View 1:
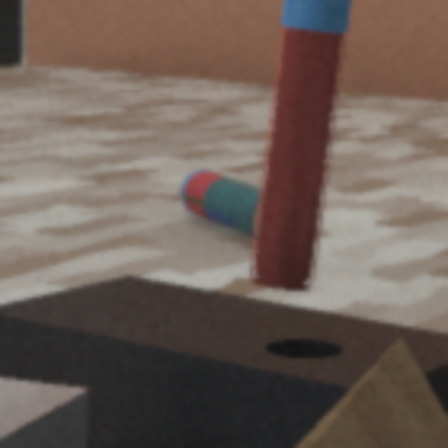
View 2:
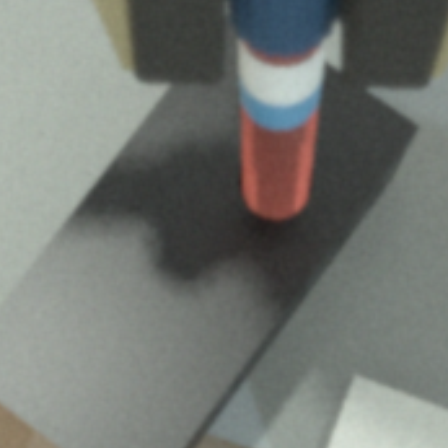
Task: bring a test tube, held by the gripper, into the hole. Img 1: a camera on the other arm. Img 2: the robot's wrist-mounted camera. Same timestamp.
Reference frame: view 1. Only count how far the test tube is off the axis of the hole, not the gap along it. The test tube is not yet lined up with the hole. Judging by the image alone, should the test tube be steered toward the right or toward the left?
Toward the right

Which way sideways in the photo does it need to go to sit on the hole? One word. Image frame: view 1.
right

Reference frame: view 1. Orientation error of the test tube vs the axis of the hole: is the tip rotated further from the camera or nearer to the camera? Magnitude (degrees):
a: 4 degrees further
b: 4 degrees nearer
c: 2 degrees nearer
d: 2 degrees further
c

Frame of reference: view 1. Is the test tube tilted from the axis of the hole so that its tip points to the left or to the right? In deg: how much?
left, 5 degrees

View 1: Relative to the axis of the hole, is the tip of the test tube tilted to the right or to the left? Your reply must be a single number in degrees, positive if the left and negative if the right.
5
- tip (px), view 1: [280, 284]
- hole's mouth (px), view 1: [304, 348]
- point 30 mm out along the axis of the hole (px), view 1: [313, 121]
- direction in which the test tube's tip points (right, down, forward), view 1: [-0.13, 0.99, 0.05]
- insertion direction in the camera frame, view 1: [-0.05, 0.99, 0.09]
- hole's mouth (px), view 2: [275, 180]
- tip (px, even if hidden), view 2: [275, 190]
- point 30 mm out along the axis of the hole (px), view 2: [286, 119]
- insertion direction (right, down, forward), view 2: [0.00, 0.19, 0.98]
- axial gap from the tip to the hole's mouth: 8.4 mm
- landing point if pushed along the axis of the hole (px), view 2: [273, 204]
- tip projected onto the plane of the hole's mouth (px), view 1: [278, 347]
